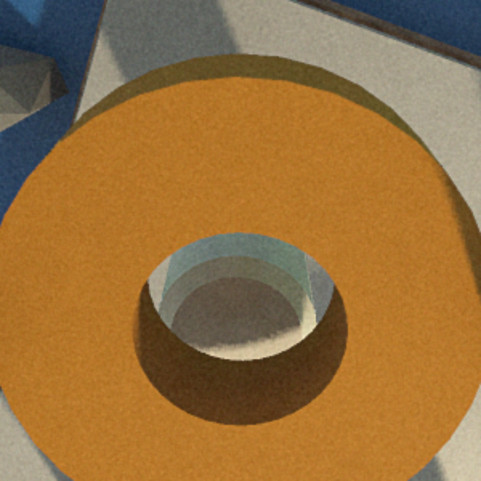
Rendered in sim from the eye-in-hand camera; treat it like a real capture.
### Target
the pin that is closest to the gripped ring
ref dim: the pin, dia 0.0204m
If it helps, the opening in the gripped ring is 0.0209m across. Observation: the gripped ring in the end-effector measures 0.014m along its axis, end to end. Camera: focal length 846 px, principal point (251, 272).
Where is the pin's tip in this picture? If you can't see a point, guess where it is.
(236, 337)
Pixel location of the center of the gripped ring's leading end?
(241, 278)
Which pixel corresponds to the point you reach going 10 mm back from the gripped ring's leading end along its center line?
(240, 317)
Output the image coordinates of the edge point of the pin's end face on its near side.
(237, 277)
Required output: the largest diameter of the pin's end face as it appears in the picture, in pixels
131 px
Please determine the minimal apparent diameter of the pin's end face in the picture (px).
116 px
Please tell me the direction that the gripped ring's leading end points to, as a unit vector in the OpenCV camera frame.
[0.00, -0.39, 0.92]
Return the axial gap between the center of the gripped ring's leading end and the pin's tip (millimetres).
8 mm
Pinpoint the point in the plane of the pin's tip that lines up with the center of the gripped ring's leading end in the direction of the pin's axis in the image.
(241, 252)
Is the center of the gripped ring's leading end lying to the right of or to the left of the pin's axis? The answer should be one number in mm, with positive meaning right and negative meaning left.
0
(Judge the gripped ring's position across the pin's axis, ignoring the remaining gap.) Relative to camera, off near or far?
Near
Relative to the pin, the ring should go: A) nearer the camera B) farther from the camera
B
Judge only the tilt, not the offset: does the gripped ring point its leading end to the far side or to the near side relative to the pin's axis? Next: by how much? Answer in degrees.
0°
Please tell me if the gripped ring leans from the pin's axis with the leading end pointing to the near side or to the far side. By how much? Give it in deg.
0°
